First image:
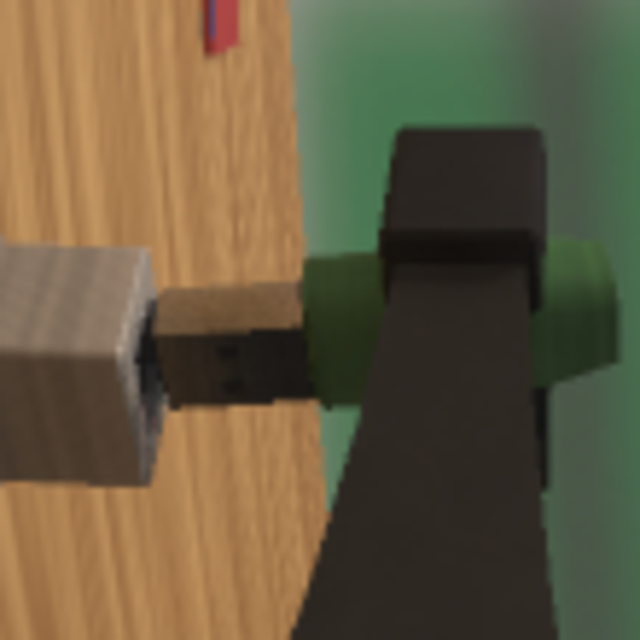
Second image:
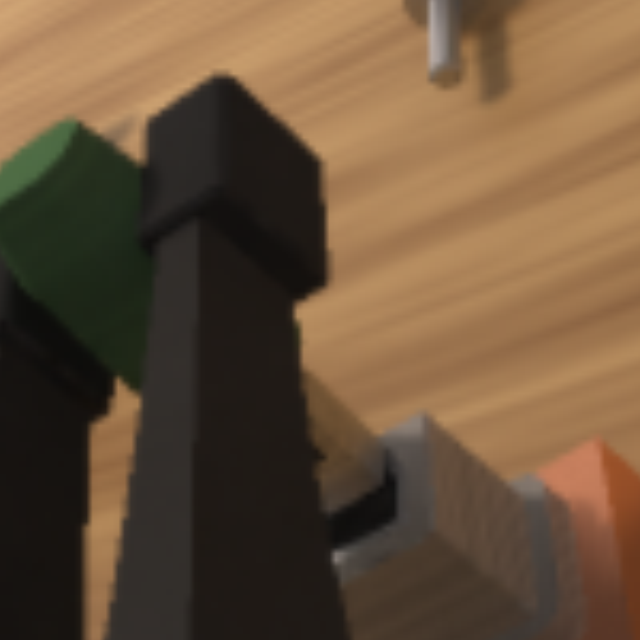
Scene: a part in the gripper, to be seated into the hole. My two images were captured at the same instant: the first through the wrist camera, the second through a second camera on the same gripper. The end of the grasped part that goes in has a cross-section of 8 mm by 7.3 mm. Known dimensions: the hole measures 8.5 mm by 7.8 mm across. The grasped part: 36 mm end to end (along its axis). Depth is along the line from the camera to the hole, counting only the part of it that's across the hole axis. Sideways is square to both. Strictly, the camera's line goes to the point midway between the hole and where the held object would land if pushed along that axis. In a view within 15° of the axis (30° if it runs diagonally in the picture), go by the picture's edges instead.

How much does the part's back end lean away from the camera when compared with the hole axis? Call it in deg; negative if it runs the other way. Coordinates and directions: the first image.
4.2
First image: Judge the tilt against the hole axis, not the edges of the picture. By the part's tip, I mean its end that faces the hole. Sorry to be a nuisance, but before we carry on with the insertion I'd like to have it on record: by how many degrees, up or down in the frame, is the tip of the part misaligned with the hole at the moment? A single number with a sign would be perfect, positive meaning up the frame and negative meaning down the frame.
-4.4°
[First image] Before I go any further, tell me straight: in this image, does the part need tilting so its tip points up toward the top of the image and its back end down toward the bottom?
Yes
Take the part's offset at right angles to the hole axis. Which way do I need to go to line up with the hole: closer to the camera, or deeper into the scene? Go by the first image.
Closer to the camera.
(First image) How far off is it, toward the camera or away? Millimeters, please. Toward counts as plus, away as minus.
-2.2 mm
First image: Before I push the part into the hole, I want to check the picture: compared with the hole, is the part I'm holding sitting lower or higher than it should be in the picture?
higher
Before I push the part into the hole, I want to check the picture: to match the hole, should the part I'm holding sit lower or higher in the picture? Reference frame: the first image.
lower
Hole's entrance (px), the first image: (149, 367)
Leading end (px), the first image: (160, 344)
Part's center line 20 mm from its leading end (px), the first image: (408, 325)
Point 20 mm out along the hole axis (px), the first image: (402, 368)
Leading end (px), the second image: (346, 479)
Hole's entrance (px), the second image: (351, 509)
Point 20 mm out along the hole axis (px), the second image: (175, 361)
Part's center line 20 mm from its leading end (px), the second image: (174, 316)
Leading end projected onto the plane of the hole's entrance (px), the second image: (351, 483)
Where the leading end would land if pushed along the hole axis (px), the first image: (154, 344)
